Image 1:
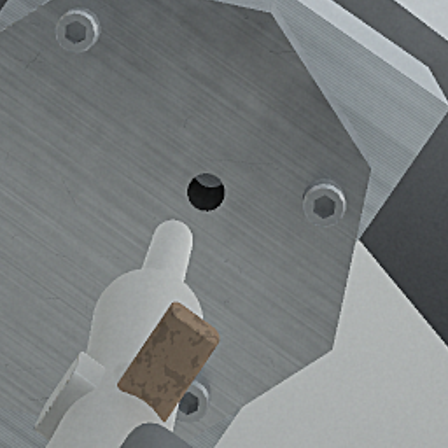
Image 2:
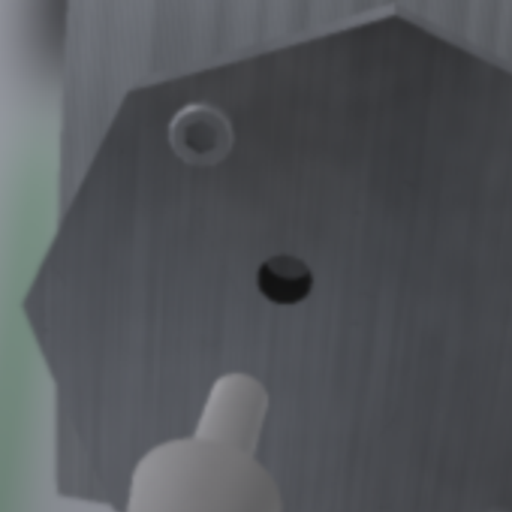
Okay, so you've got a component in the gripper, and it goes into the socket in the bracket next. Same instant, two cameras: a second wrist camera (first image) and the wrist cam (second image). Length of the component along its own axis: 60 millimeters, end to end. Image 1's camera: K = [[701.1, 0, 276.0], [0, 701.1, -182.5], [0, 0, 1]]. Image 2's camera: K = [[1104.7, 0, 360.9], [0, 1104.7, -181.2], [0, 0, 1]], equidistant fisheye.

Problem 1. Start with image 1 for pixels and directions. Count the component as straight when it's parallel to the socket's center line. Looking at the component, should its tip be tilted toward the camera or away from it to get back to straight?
toward

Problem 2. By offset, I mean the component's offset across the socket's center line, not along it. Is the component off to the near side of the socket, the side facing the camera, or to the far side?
near

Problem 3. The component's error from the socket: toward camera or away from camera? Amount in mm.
Toward camera, 3.3 mm.

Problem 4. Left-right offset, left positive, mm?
2.8 mm

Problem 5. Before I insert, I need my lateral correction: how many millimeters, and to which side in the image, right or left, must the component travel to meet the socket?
2.8 mm, right

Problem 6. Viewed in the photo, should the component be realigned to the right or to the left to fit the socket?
Right
